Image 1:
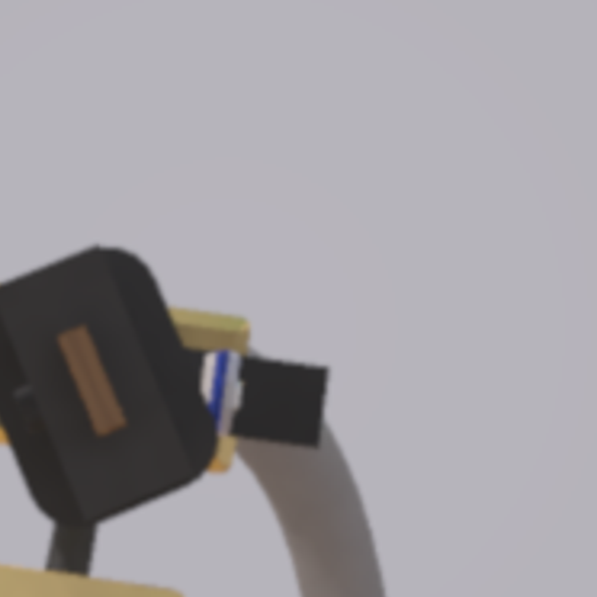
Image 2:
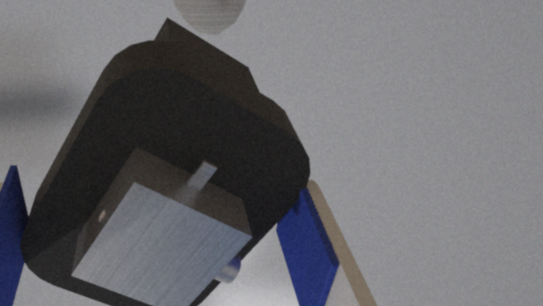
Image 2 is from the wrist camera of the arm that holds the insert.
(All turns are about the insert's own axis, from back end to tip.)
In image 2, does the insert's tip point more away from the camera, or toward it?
Away
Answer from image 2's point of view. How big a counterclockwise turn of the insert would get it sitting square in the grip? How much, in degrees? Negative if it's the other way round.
30
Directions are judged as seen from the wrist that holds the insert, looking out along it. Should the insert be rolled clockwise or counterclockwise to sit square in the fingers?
Counterclockwise
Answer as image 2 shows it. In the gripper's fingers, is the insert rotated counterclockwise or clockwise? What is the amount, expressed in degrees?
30° clockwise
